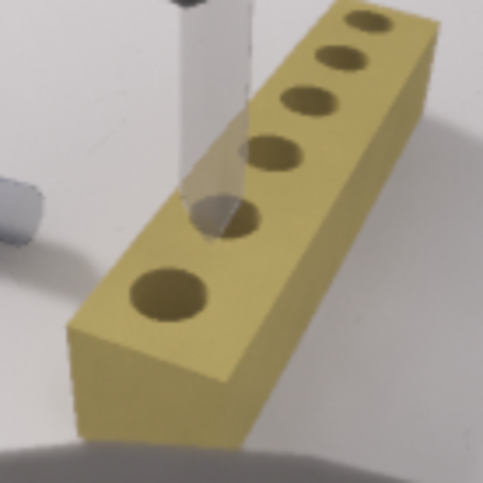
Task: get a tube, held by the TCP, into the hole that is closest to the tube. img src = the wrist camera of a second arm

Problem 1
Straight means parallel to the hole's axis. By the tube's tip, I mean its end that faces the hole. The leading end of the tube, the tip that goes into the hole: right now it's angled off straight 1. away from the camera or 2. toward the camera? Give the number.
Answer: 2
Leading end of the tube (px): (210, 238)
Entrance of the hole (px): (169, 294)
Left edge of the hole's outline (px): (128, 293)
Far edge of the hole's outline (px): (170, 268)
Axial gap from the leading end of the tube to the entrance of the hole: 1.35 cm
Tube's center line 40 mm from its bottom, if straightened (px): (219, 24)
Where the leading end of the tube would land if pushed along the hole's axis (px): (207, 297)
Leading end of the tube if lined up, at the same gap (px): (169, 235)
